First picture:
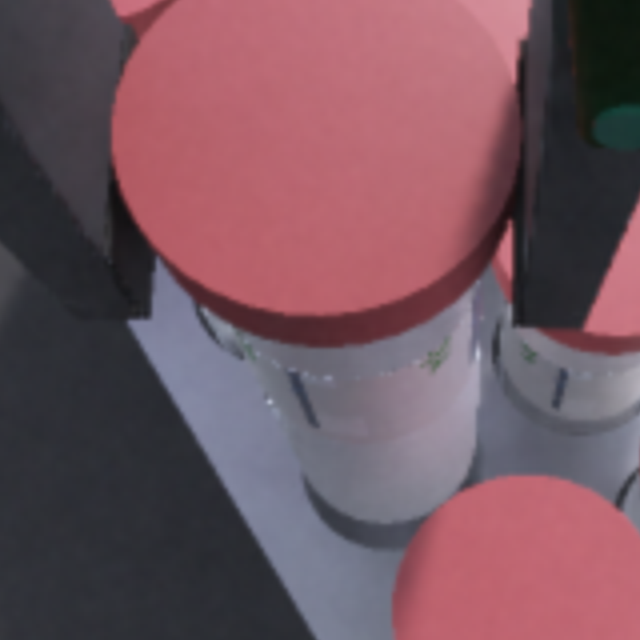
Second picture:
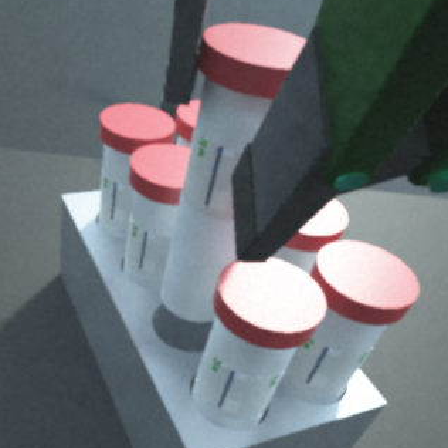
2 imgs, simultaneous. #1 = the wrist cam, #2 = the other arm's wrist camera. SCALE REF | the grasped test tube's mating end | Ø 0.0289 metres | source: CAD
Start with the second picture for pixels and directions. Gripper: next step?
It's lined up and straight, so guide it straight in.
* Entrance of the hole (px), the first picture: [392, 462]
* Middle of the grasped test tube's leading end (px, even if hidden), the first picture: [387, 437]
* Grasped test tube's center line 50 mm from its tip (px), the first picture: [364, 331]
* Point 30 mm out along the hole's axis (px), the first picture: [381, 413]
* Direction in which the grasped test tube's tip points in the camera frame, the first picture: [-0.08, 0.26, 0.96]
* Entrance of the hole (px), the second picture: [187, 324]
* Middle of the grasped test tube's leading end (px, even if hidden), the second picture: [194, 298]
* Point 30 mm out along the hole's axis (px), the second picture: [201, 273]
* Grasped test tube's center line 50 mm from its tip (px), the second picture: [222, 196]
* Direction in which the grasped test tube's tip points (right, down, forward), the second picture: [-0.12, 0.70, 0.70]
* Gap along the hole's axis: 15.9 mm
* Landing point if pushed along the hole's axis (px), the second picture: [187, 324]
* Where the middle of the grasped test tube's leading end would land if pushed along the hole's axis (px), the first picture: [392, 461]
